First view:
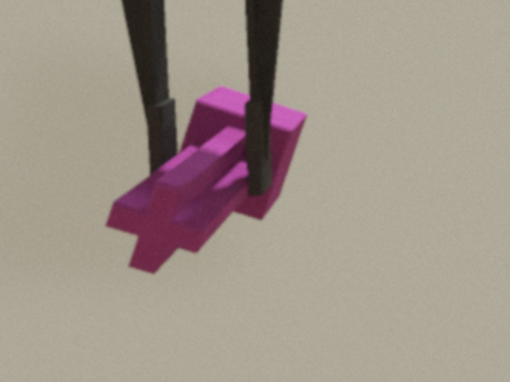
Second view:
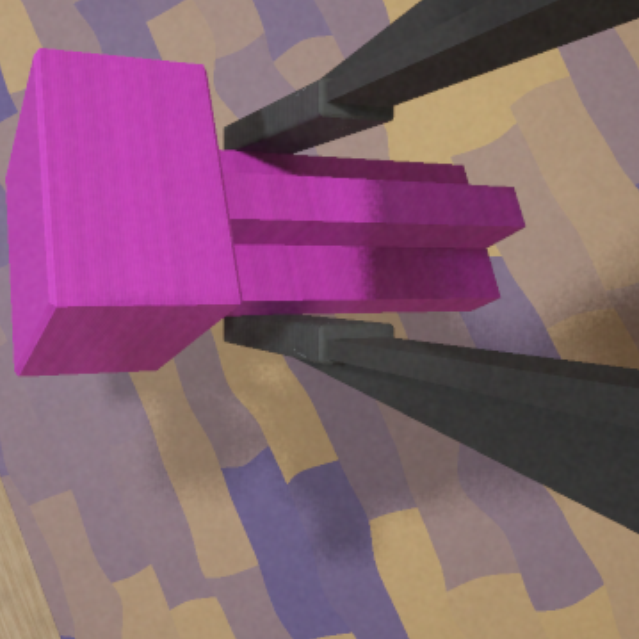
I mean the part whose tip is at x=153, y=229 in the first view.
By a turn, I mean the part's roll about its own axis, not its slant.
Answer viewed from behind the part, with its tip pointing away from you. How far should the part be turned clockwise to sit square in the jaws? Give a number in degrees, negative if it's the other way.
20
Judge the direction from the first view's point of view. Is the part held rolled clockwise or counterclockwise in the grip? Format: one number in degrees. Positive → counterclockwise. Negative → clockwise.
-20
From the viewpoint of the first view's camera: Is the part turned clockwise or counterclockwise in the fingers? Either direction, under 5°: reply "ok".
Clockwise
